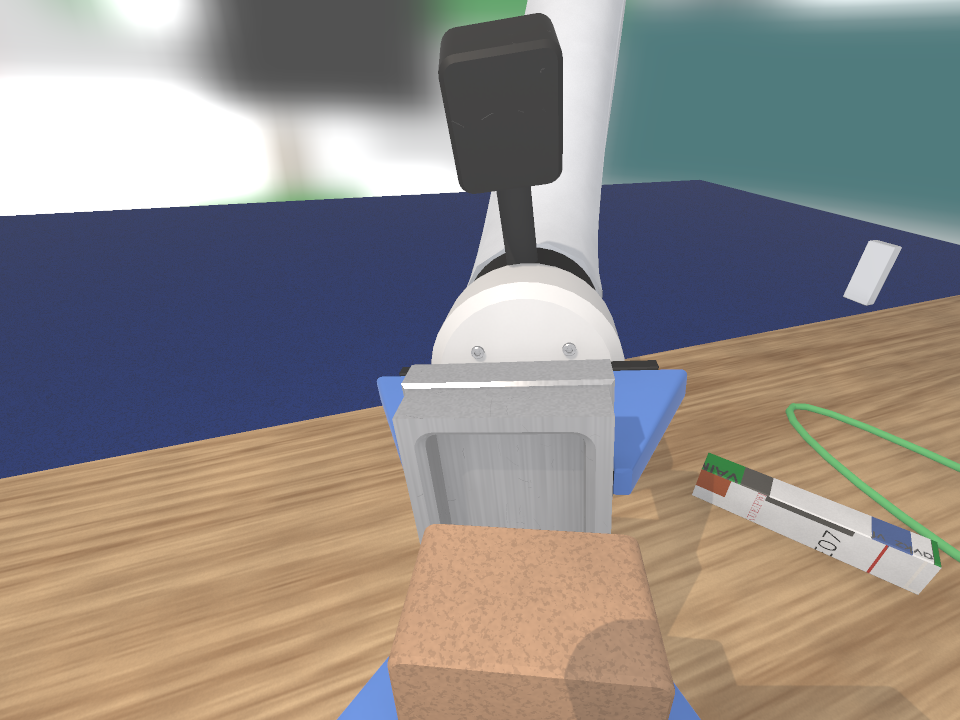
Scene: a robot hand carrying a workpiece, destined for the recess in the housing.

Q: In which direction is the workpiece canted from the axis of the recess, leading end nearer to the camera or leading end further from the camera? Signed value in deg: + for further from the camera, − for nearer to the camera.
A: 1.2
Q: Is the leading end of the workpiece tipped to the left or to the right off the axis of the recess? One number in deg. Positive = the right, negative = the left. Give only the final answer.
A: -1.5
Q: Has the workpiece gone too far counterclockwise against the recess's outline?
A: No
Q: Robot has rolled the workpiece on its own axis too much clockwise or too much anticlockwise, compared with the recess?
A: clockwise
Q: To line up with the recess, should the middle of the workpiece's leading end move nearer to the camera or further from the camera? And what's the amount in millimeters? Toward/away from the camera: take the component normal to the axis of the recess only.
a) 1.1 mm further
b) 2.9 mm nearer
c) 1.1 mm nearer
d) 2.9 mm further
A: d
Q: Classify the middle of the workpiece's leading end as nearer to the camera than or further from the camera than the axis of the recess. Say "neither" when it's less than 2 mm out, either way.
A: Nearer
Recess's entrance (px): x=510, y=534
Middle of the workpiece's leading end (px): x=527, y=634
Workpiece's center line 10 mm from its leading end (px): x=526, y=691
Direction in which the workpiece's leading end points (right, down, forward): [0.11, -0.44, 0.89]
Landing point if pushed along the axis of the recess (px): x=531, y=528
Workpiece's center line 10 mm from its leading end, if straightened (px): x=524, y=691
